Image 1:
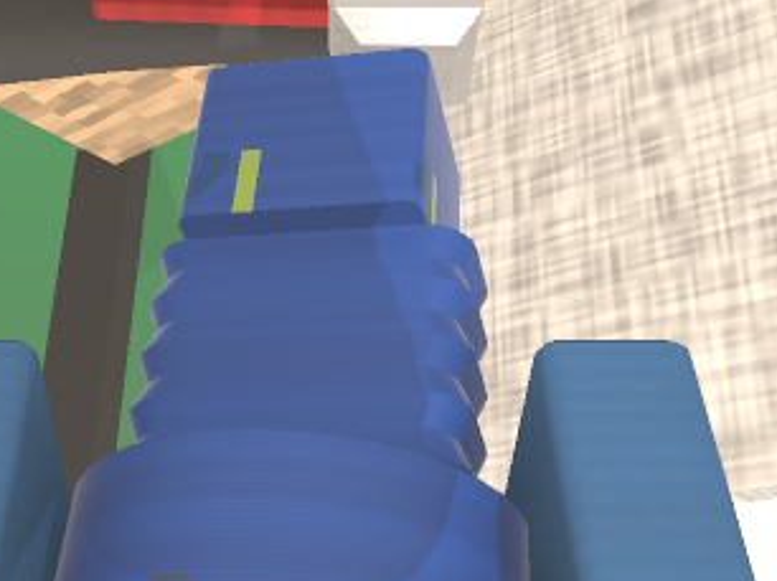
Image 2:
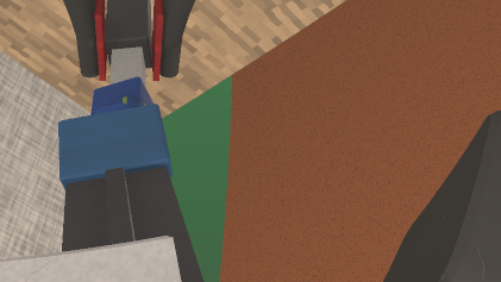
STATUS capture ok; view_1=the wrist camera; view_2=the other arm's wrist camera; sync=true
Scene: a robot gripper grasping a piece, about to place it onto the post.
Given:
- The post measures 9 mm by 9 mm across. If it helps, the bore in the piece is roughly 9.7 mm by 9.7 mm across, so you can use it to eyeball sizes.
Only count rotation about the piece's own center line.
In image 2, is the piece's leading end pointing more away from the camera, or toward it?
away
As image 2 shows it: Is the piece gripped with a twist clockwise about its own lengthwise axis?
no
